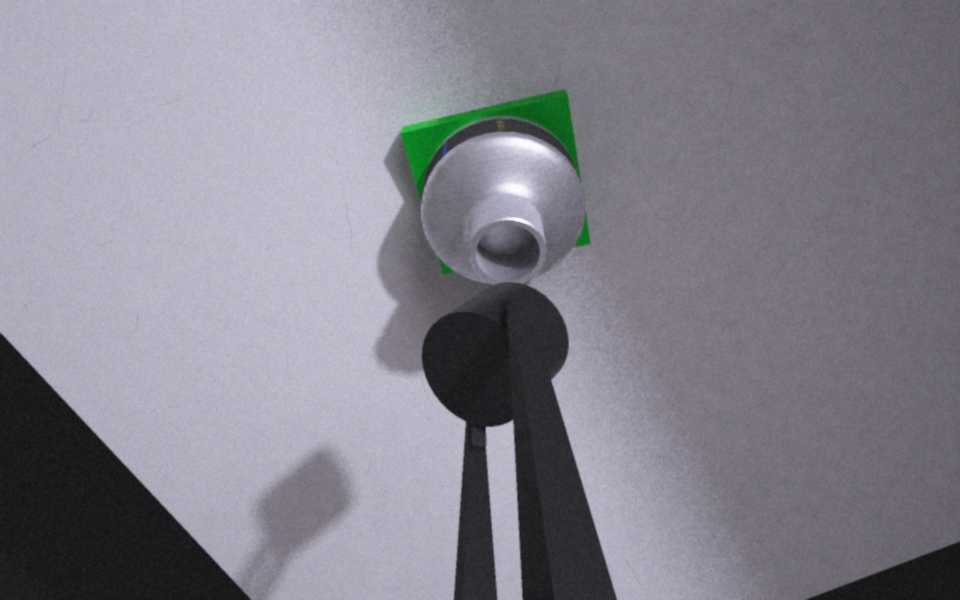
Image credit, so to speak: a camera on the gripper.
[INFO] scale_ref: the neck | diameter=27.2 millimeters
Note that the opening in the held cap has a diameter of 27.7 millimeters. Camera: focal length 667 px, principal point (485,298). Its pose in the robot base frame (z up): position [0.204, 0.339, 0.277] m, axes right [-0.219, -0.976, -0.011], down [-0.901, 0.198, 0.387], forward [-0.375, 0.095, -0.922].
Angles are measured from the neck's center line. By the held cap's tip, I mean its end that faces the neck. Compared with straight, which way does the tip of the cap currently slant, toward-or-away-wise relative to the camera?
Away from the camera
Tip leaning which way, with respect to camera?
Away from the camera.
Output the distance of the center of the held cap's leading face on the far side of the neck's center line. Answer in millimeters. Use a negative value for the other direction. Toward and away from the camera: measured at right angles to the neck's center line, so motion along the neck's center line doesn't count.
0
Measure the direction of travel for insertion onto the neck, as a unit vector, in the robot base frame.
[0.18, 0.00, -0.98]
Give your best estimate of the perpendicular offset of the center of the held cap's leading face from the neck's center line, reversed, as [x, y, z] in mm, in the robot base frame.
[-0.1, 0.0, 0.0]
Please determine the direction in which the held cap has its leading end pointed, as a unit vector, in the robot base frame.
[-0.13, -0.44, -0.89]
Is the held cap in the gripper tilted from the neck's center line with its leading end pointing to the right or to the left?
right
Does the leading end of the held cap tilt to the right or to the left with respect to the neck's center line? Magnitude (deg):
right, 28°
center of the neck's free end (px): (507,253)
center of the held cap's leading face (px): (517,334)
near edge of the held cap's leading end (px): (517,282)
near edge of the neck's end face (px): (504,220)
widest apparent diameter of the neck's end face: 75 px
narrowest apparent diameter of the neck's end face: 65 px
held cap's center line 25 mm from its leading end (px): (475,369)
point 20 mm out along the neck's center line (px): (511,284)
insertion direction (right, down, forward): [-0.03, -0.54, 0.84]
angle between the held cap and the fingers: 32°
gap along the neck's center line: 48 mm
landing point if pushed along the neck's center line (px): (507,253)
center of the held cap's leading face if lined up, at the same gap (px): (517,334)
